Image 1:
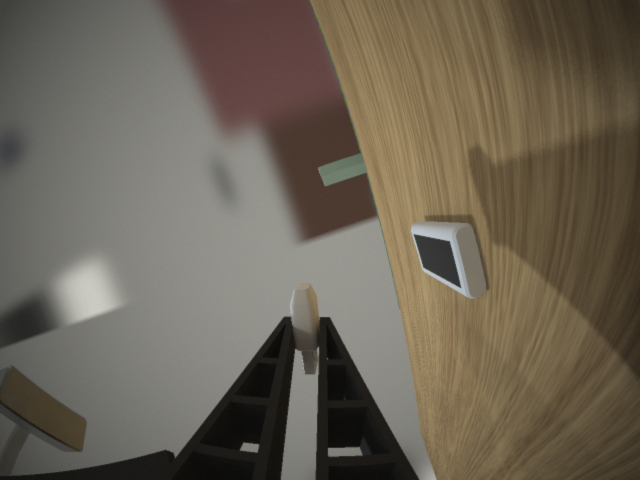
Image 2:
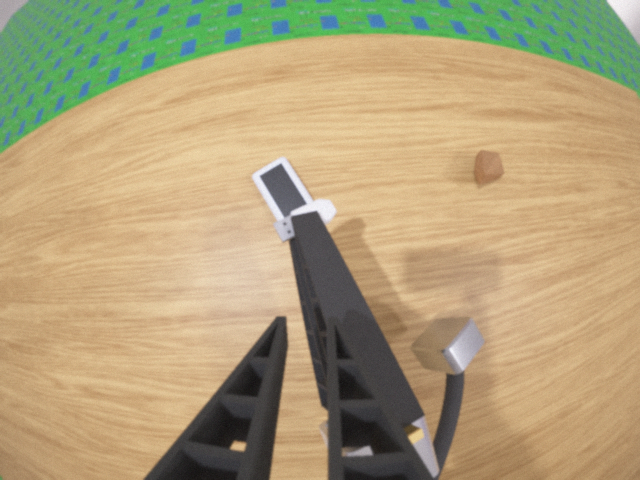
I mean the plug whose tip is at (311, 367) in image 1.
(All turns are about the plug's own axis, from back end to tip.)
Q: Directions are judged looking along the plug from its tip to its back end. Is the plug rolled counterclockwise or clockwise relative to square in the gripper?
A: counterclockwise
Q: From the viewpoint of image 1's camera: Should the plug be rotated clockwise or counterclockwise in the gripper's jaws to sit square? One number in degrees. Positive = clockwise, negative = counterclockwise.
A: -5
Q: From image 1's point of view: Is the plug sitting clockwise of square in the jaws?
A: yes
